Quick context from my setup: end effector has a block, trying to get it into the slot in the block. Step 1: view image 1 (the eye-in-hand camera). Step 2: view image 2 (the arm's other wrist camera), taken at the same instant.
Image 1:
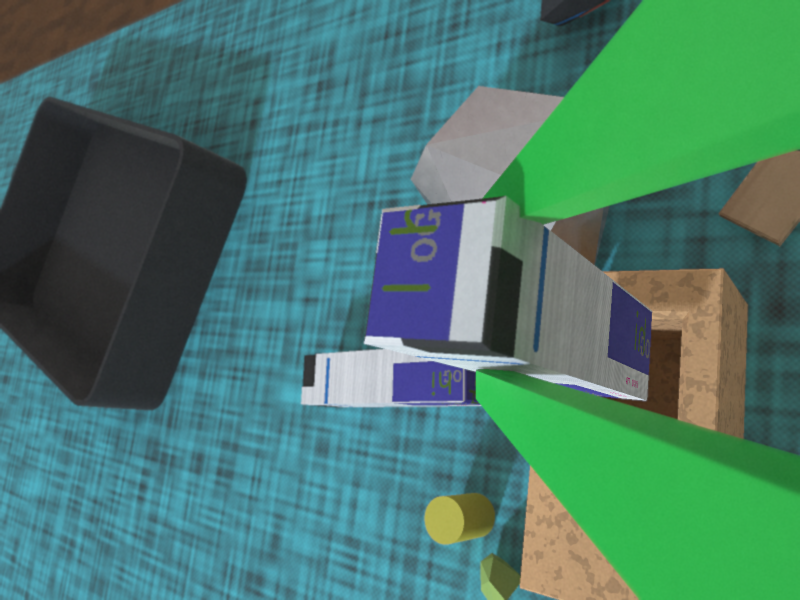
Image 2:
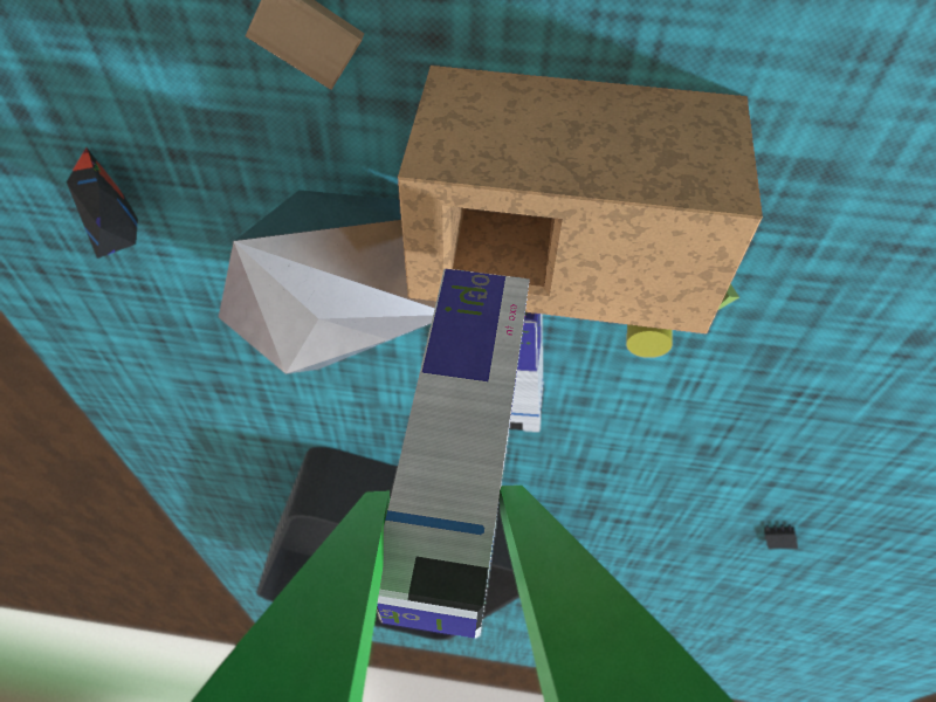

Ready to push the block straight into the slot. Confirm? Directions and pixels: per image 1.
Yes. It's lined up and straight, so push it straight in.
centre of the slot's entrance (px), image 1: (623, 367)
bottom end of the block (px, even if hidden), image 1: (605, 353)
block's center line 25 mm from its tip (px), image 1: (565, 334)
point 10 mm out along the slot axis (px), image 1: (611, 362)
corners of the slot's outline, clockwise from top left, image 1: (577, 316), (681, 318), (675, 424), (570, 412)
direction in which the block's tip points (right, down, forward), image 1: [0.58, 0.21, 0.79]
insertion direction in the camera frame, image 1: [0.58, 0.20, 0.79]
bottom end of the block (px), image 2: (485, 298)
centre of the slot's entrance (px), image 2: (499, 253)
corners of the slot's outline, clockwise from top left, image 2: (449, 211), (554, 223), (543, 291), (450, 280)
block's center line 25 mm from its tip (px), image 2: (469, 387)
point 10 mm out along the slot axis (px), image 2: (494, 284)
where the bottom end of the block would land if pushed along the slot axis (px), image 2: (493, 252)
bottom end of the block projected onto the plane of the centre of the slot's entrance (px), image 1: (624, 361)
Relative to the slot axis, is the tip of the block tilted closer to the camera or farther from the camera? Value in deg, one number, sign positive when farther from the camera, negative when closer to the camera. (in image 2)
0
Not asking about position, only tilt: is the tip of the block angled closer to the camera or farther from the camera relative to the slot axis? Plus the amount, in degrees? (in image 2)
0°
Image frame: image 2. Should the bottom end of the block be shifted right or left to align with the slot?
right
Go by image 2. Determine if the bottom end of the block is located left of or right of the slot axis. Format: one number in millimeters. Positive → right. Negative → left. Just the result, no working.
-1.5
